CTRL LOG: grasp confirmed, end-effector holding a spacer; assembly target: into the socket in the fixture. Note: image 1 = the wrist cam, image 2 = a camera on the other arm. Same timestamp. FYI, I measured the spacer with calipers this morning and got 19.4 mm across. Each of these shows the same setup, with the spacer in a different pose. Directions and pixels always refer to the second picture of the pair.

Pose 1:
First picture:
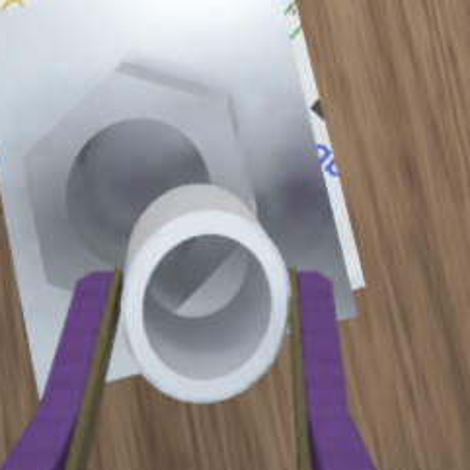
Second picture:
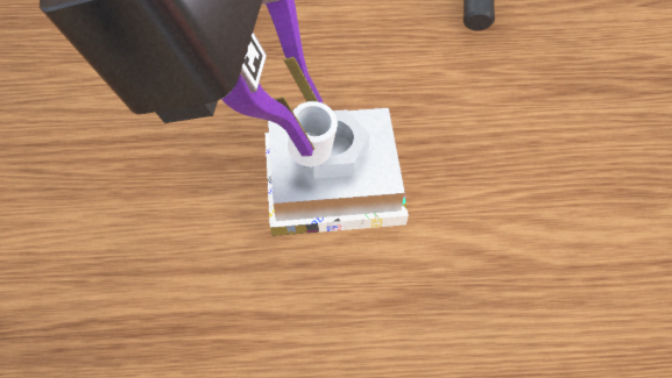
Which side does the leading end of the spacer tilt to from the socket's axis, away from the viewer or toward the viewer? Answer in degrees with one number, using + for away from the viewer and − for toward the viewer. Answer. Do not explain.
9.2
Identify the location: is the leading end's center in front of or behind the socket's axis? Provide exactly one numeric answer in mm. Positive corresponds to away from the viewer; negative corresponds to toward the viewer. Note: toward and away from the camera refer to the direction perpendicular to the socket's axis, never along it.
-7.0

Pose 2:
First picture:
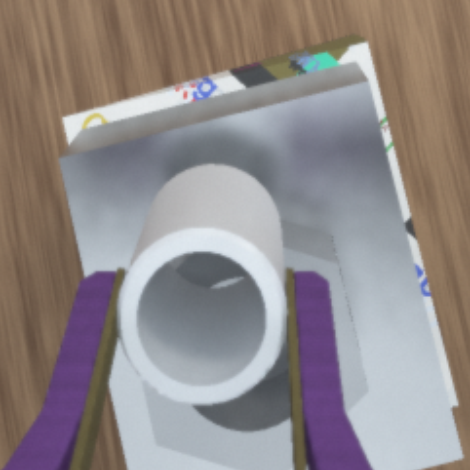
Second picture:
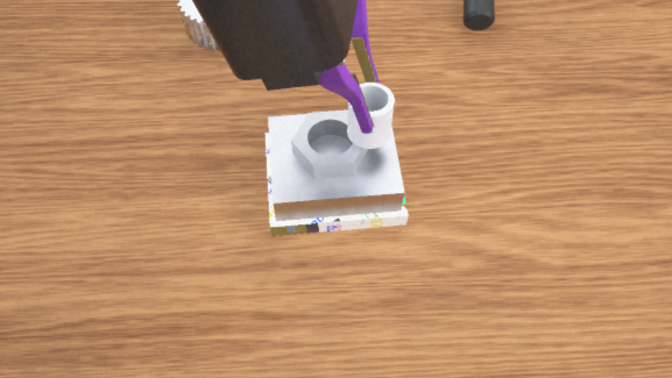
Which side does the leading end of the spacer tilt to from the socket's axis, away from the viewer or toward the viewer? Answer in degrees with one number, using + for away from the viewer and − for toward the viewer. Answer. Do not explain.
-0.2
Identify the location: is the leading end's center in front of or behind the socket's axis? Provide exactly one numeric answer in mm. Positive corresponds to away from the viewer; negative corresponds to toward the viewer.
3.1
